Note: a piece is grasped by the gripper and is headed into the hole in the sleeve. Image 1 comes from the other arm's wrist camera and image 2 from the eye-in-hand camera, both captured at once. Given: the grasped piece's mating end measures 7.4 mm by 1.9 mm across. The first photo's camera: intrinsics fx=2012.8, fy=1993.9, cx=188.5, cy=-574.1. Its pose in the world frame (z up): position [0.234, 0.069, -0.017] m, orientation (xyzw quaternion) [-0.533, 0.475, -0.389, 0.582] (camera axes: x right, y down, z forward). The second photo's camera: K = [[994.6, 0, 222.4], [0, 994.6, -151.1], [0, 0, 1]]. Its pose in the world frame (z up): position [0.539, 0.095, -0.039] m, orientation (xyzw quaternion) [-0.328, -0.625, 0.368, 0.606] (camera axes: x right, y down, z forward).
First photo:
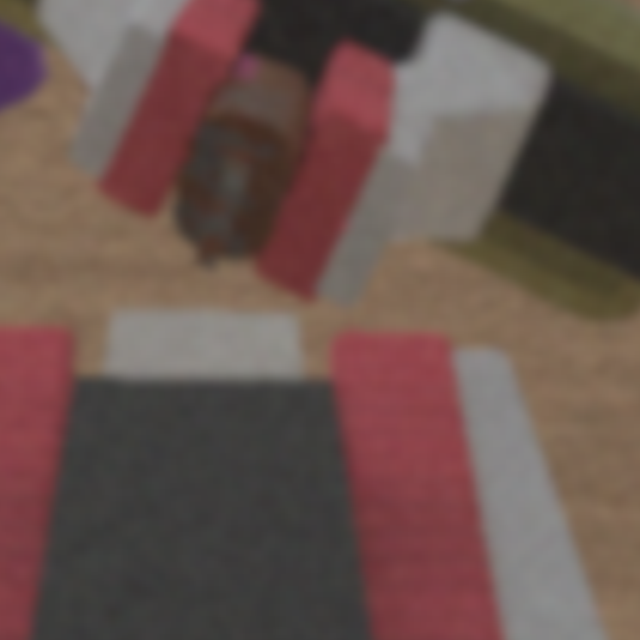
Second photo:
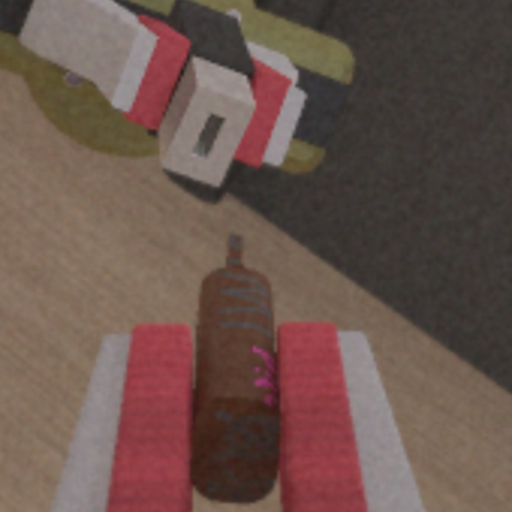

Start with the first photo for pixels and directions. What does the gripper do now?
Swing the piece's back end 6 deg left, pivoting on its tip. Turn it 19 deg clockwise, as seen from its back end. Shift the piece 1.1 mm left and 1.4 mm to the far side. Then push it straight in.
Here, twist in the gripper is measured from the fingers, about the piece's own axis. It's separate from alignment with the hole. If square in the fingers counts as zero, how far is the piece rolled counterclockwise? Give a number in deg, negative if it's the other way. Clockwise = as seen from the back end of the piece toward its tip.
-6
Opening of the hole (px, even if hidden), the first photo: (202, 450)
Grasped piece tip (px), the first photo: (217, 227)
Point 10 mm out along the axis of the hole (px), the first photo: (203, 388)
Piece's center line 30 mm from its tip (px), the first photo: (250, 140)
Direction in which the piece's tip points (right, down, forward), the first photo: [-0.12, -0.11, -0.99]
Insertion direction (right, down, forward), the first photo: [-0.01, -0.08, -1.00]
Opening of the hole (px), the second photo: (208, 136)
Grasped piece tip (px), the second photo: (233, 256)
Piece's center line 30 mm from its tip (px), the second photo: (235, 405)
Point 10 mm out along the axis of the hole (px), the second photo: (214, 163)
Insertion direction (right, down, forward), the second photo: [-0.11, -0.18, 0.98]
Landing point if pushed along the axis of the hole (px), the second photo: (206, 128)
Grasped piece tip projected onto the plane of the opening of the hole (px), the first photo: (219, 427)
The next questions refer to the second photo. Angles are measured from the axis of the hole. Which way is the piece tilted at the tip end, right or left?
Right
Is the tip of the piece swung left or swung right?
It's swung right.
